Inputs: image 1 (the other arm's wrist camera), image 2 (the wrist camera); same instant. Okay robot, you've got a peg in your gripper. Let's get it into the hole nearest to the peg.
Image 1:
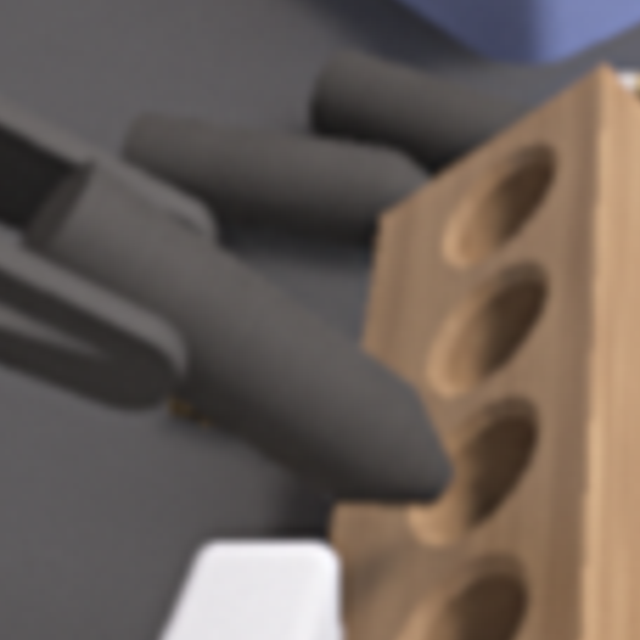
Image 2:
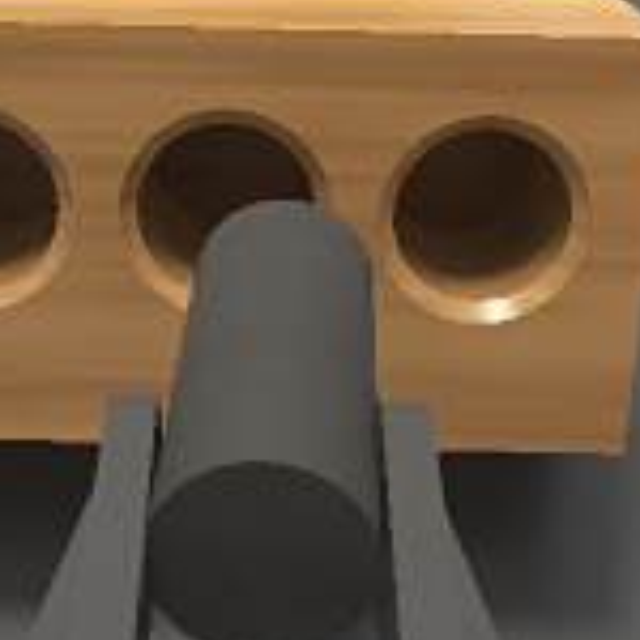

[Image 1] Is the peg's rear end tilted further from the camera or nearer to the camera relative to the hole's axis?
Further
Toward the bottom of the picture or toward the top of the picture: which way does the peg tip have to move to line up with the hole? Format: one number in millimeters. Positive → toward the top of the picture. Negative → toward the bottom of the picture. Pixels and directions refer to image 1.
4.8
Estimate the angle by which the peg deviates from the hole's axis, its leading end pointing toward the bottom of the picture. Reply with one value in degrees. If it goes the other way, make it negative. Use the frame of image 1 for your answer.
-4
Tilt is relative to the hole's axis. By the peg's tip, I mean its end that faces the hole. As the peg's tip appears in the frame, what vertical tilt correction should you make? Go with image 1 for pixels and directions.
Tip tilted down
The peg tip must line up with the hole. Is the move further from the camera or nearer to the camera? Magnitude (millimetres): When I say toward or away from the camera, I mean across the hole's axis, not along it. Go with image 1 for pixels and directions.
4.7 mm further
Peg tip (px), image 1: (438, 486)
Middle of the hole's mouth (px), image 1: (474, 468)
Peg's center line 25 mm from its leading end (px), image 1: (283, 381)
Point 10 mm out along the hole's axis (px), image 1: (422, 425)
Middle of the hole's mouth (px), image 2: (225, 215)
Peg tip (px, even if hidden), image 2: (287, 240)
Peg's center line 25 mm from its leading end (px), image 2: (278, 349)
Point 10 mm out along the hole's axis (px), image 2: (223, 242)
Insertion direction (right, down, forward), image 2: [0.00, -0.39, 0.92]
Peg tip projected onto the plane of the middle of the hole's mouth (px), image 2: (286, 226)
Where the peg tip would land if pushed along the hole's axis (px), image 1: (465, 508)
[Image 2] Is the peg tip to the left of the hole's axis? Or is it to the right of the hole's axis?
Right
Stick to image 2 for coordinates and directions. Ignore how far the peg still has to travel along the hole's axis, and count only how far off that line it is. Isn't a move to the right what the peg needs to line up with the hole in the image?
No
